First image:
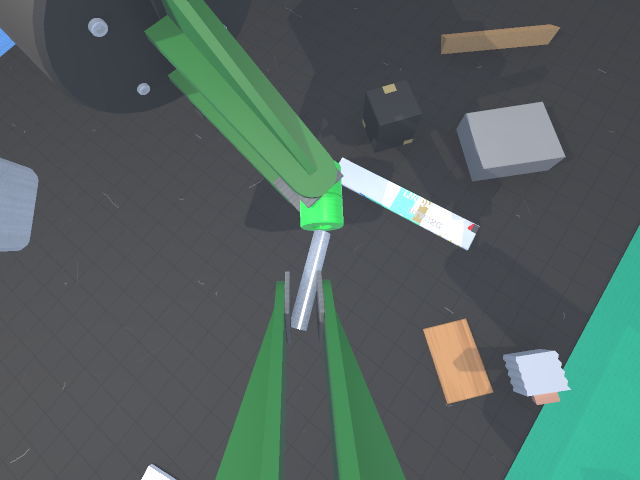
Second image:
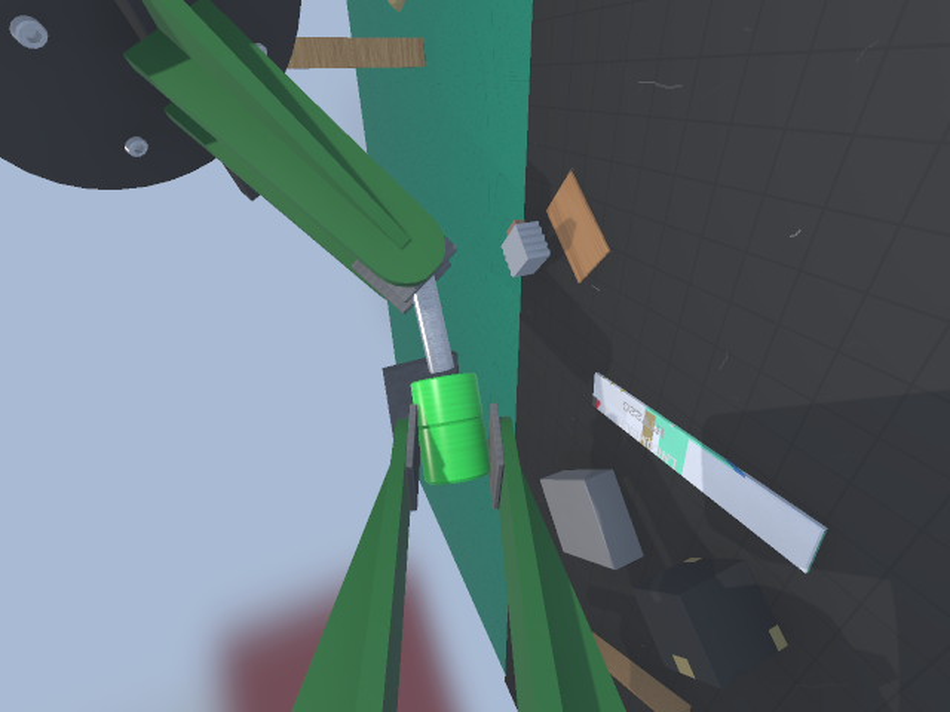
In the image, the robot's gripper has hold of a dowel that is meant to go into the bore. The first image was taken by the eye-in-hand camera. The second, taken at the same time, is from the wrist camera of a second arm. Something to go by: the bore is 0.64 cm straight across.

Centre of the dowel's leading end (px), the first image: (322, 233)
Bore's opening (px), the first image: (322, 226)
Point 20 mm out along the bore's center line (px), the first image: (324, 280)
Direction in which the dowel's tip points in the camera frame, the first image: [0.24, -0.93, 0.28]
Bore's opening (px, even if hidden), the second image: (443, 378)
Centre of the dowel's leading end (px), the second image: (441, 368)
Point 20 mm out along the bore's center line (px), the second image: (430, 299)
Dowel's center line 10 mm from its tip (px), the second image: (432, 329)
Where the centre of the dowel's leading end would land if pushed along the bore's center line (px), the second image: (443, 378)
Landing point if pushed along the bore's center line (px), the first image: (322, 226)
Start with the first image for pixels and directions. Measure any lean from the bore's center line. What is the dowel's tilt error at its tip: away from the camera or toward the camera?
The tip is off by 7° away from the camera.
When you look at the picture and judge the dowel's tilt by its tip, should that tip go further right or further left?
The tip should go further left.
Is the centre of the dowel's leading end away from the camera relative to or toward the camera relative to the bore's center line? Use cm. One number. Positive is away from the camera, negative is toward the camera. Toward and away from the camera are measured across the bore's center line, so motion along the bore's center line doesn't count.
-0.01
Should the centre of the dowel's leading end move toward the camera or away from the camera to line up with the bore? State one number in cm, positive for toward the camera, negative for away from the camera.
-0.01
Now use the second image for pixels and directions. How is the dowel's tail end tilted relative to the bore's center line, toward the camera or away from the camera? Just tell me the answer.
Toward
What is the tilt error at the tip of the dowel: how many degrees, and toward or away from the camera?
17° away from the camera
